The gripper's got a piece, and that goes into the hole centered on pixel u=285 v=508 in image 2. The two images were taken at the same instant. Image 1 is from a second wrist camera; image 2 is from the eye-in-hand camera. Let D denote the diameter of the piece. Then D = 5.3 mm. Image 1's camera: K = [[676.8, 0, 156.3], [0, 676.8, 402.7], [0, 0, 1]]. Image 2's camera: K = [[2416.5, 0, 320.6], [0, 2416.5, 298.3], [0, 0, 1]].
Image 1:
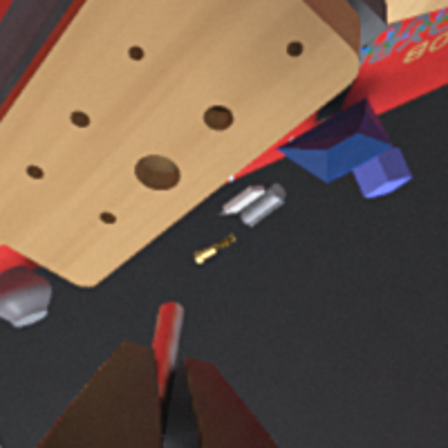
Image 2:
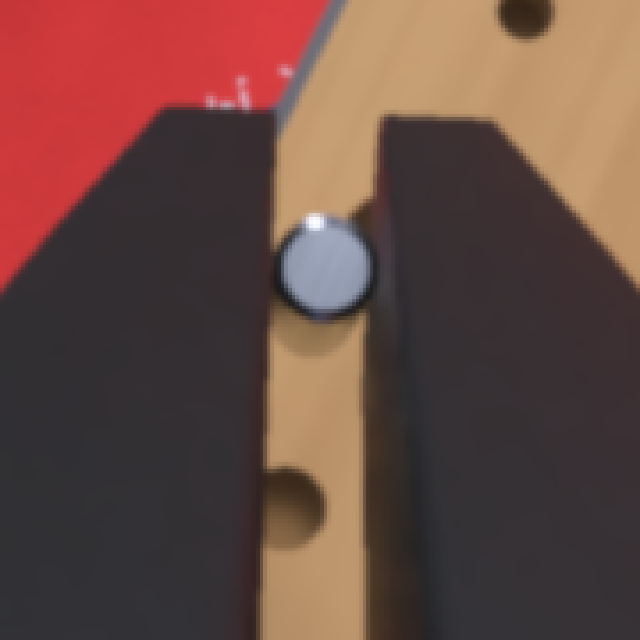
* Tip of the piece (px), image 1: (172, 308)
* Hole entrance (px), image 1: (218, 118)
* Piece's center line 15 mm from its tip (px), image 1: (161, 372)
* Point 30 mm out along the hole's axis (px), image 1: (200, 223)
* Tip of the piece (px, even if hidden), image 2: (311, 314)
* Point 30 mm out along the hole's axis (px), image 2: (291, 510)
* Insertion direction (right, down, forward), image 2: [-0.03, 0.08, 1.00]
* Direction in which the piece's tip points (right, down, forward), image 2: [-0.03, 0.08, 1.00]
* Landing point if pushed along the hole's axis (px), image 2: (298, 356)
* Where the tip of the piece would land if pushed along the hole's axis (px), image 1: (200, 158)

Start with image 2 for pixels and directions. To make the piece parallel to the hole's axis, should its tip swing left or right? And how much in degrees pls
0°

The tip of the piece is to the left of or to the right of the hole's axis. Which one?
Right

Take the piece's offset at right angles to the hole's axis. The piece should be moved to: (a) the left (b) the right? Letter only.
a

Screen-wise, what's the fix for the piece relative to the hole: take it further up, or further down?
Take it further down on the screen.
